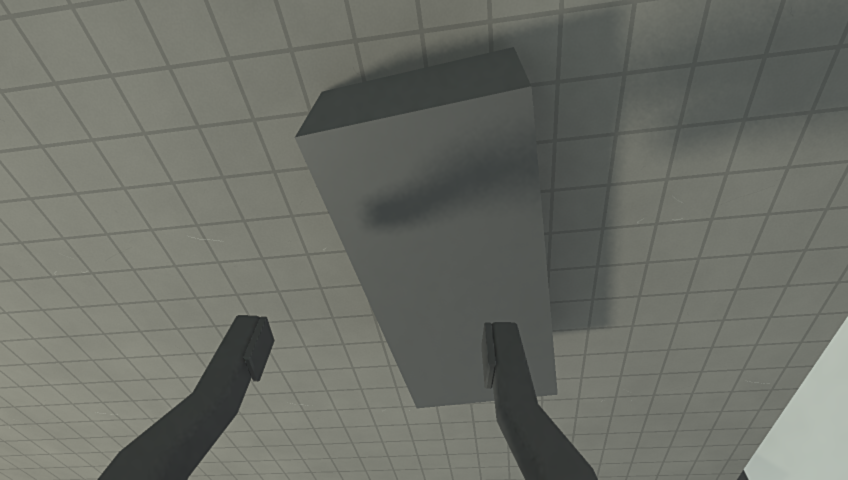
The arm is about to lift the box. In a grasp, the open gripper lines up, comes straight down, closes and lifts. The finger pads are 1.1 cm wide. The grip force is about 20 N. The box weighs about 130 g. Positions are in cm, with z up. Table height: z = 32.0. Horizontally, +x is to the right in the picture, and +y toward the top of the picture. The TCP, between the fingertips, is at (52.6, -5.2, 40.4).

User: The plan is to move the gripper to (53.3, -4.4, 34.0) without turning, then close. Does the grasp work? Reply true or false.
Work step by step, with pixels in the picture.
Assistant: Open fingertips: (329, 194) and (488, 197)
Their height above the table: 2.0 cm
Way in: a finger hits the box at (495, 217).
Answer: false
